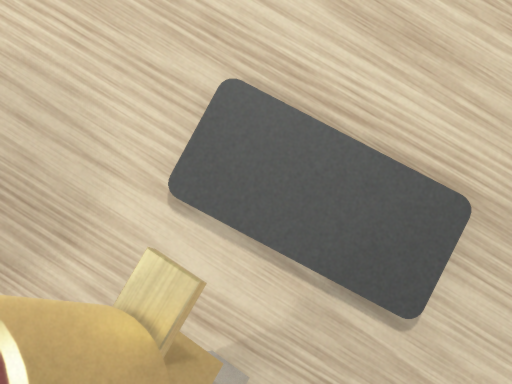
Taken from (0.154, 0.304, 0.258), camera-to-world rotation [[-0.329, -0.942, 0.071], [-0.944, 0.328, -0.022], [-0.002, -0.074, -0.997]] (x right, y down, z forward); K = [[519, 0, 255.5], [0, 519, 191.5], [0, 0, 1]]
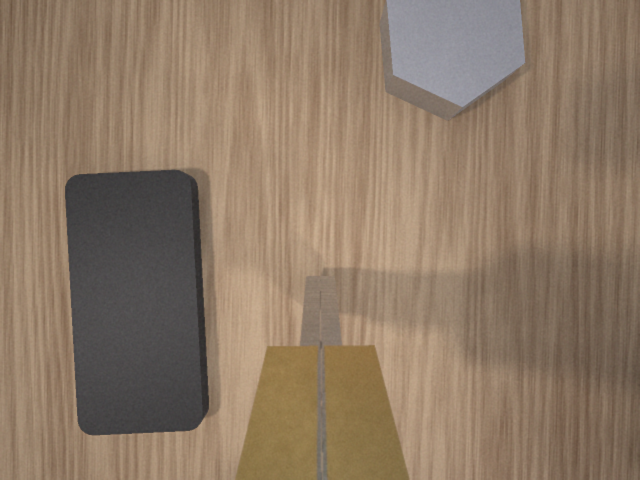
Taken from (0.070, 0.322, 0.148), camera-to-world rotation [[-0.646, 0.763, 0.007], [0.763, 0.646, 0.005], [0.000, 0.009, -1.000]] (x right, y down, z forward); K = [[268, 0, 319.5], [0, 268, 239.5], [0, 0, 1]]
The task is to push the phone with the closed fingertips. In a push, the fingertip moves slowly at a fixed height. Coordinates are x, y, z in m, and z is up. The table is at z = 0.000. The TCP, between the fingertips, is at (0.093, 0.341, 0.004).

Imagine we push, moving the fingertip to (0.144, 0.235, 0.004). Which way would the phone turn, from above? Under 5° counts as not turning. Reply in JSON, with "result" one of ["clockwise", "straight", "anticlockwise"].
{"result": "anticlockwise"}

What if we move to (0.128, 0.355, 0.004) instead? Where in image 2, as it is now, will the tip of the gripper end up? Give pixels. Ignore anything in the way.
(296, 358)
